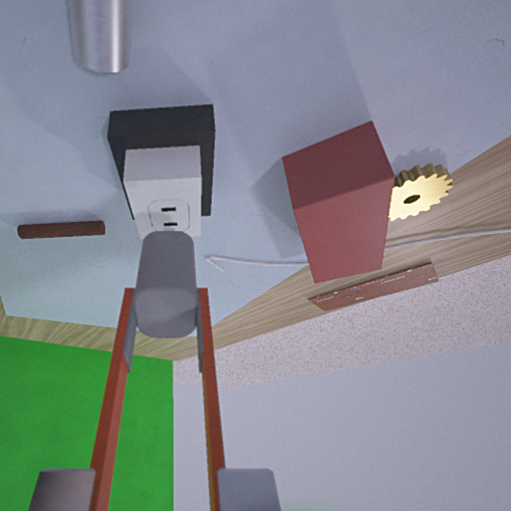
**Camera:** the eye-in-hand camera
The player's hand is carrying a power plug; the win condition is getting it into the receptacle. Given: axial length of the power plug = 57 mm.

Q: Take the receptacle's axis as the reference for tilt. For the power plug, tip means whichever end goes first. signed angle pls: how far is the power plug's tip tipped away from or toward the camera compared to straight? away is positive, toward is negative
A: +22°
